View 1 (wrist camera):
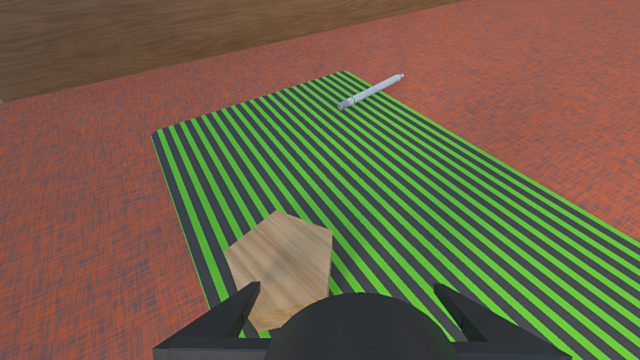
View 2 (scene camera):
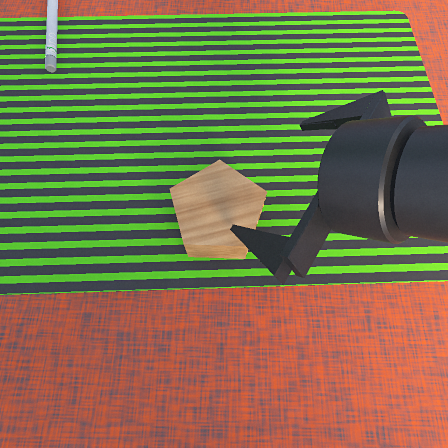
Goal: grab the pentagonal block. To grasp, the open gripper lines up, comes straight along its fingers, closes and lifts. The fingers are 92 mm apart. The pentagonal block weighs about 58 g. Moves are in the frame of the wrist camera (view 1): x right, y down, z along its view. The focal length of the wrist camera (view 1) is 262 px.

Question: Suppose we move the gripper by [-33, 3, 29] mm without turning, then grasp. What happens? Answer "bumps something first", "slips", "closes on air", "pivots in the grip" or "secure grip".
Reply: secure grip

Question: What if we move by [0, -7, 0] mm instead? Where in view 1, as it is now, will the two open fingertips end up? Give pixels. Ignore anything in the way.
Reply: [260, 273] and [433, 274]

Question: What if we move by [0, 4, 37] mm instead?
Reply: [272, 270] and [409, 271]

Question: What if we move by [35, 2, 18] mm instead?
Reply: [325, 276] and [479, 278]

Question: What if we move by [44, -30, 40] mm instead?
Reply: [337, 219] and [472, 219]

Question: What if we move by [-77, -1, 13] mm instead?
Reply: [134, 275] and [290, 277]

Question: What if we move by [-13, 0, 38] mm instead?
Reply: [253, 263] and [389, 264]
